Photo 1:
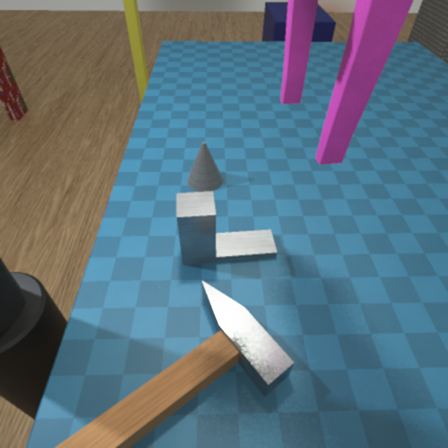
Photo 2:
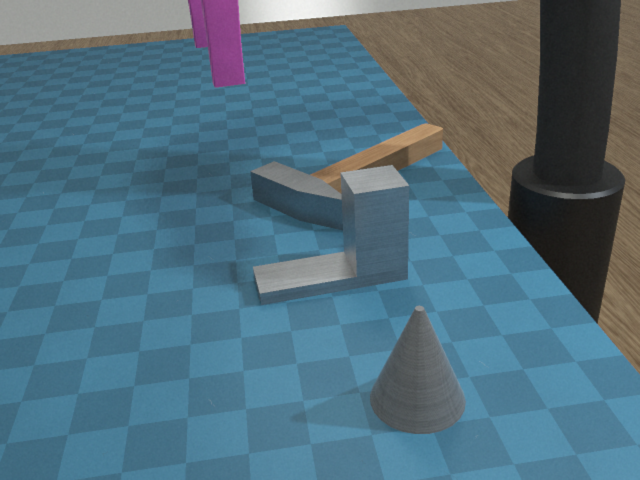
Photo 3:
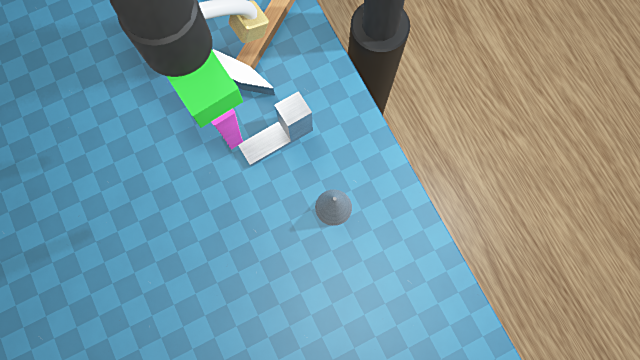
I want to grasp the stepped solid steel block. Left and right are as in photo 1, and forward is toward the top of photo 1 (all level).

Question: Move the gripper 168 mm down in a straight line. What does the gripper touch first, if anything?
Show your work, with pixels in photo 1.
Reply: Path of the gripper's tip: (307, 127) to (279, 260)
Height above the table: 158 mm to -10 mm
After 159 mm, a finger hits the table at (283, 286).
Answer: The table
